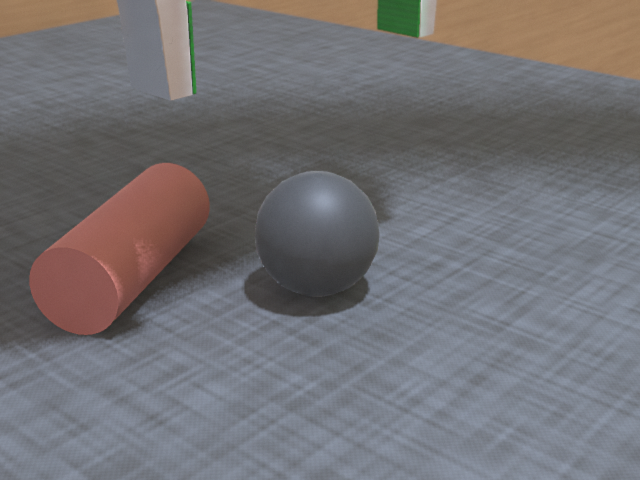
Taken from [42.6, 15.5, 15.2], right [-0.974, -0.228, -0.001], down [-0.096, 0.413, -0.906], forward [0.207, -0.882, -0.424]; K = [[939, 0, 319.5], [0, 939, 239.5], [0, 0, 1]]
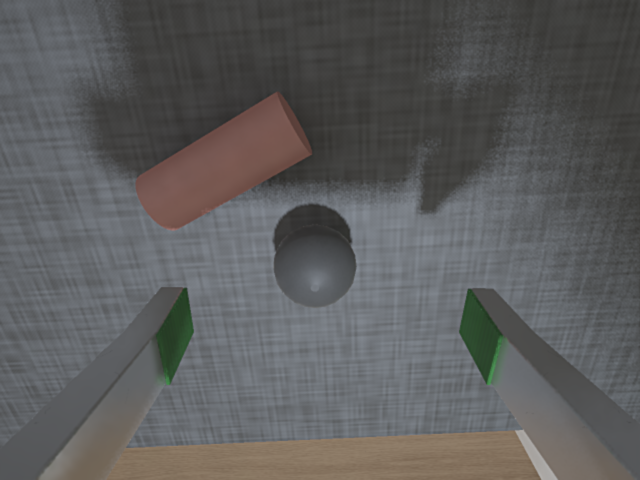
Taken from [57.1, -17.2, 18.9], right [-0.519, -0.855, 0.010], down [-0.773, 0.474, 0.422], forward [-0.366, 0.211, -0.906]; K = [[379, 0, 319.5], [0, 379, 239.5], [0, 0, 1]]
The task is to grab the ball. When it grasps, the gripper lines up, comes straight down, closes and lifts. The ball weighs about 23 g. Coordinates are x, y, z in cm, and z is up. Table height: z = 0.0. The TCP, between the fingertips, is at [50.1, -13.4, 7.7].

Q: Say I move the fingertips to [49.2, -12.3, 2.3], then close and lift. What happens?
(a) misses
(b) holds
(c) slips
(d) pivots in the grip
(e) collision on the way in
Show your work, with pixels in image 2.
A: Open fingertips: [217, 268] and [410, 269]
Their height above the table: 2.3 cm
Way in: clear.
The fingers overlap it by 1.9 cm from their tips.
Width at the pads: 4.1 cm
Once gripped, the pads press on it about 10° from head-on.
Weight: about 23 g
Center of mass: [314, 265], 0.1 cm horizontally from the middle of where it's gripped
The pads can hold that.
Answer: b

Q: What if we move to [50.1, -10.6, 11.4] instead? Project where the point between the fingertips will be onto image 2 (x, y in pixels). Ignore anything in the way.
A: [244, 430]

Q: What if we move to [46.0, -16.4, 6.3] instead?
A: [438, 328]

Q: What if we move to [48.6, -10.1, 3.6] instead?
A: [282, 312]

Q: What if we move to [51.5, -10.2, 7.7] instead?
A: [230, 322]

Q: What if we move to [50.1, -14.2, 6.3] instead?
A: [343, 279]

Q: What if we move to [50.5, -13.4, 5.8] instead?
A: [321, 275]

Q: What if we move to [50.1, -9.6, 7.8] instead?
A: [240, 355]

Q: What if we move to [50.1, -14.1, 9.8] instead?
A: [349, 341]
